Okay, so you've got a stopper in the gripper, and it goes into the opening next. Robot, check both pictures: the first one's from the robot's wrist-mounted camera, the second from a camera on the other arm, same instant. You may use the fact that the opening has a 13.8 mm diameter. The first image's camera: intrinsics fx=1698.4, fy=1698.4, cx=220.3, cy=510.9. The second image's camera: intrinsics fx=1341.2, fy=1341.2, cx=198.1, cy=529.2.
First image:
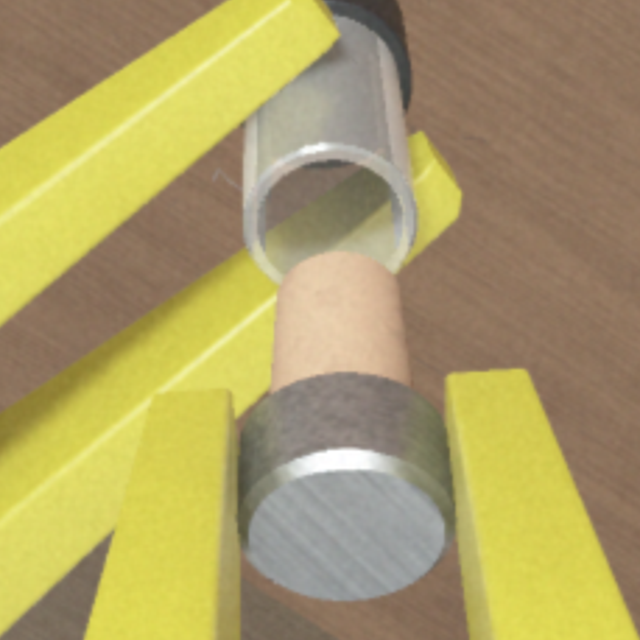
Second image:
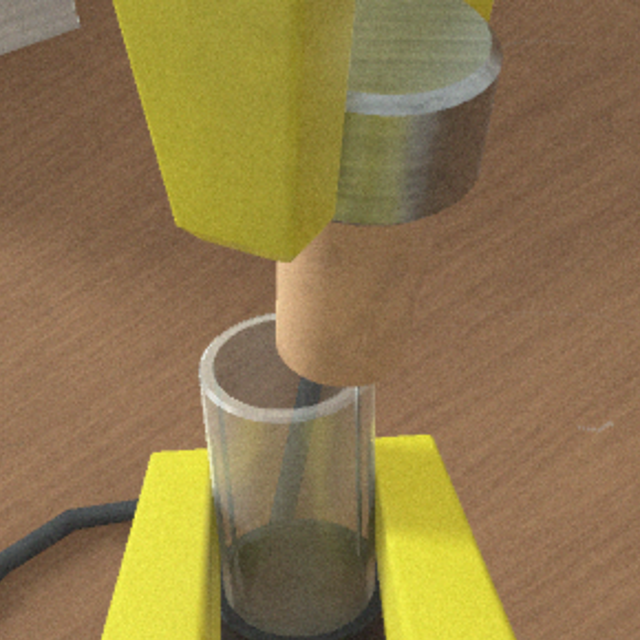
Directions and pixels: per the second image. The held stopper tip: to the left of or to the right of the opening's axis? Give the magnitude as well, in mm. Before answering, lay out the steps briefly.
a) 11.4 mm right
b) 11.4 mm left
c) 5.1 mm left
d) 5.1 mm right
Leading end at (341,341), opening at (286,362)
Gap along the axis ≈ 4.2 mm
Pushed straight in, it lands at (342,377)
Its miss has a component of 55.3 px right
Scale that way ≈ 10.76 px/mm
Offset = 55.3 / 10.76 = 5.1 mm
Answer: d
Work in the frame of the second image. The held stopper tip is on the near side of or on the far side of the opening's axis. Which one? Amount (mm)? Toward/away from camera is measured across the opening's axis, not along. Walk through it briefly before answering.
The second image: leading end at (341,341), opening at (286,362)
The first image: leading end at (338,301), opening at (330,226)
Let g be the gap along the axis, d the offset away from the second image's camera, and s the offset to the right in the second image
s ≈ 5.1 mm
In the second image it looks 1.5 mm out along the axis: 0.79 g + 0.62 d - 0.02 s = 1.5
In the first image it looks 0.4 mm across the axis (right is positive): 0.86 d + 0.52 s = 0.4
Solving: g = 4.1 mm, d = -2.6 mm
Answer: near side, 2.6 mm
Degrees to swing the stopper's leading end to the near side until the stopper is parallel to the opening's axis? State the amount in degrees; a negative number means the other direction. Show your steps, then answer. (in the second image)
If it were straight, the stopper would be seen about 53° from end-on
It's seen about 48° from end-on
Its rear end leans 53 - 48 = 5° to the near side, so its leading end points to the far side
Answer: 5
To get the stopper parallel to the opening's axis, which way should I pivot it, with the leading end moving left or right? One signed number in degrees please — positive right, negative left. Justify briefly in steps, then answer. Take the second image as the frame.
Leading end at (341,341)
30 mm back along its center line: (379,34)
If it were straight, that would be at (333,18)
The difference has a component of 44.5 px right
At about 13.67 px/mm, that's 44.5 / 13.67 = 3.3 mm
Its rear end leans asin(3.3 / 30) = 6° that way, so its leading end points left
Answer: 6
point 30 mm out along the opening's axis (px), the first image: (341,409)
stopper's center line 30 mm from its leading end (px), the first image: (346,535)
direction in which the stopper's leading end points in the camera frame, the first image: [0.03, -0.73, 0.69]
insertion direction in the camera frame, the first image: [0.02, -0.62, 0.78]
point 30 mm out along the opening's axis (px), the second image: (267,59)
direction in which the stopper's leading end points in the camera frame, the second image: [-0.01, 0.64, 0.77]
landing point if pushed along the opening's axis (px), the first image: (337,278)
